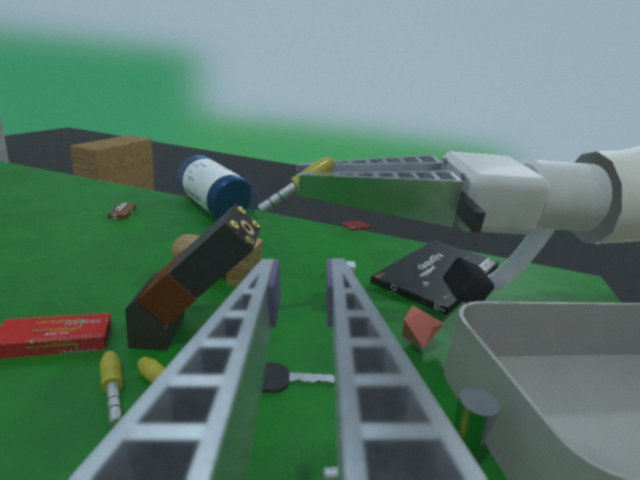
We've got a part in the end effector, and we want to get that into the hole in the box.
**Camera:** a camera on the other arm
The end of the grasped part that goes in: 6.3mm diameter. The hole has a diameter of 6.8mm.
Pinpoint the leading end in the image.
(259, 209)
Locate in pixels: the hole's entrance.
(247, 227)
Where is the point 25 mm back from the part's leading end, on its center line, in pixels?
(290, 189)
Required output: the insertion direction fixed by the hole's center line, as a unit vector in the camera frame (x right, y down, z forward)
[-0.75, 0.61, 0.24]
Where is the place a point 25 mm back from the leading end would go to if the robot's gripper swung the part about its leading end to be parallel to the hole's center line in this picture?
(286, 186)
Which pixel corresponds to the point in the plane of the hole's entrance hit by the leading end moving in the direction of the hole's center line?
(247, 221)
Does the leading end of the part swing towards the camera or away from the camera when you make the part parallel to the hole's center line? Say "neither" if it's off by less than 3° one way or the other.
away
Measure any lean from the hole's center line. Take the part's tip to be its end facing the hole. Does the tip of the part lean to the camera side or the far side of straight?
It leans to the camera side, by 12°.
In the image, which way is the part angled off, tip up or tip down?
Tip up
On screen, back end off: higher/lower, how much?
Lower, 7°
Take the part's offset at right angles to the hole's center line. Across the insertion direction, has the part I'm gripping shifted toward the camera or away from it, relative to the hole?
It has shifted away from the camera.
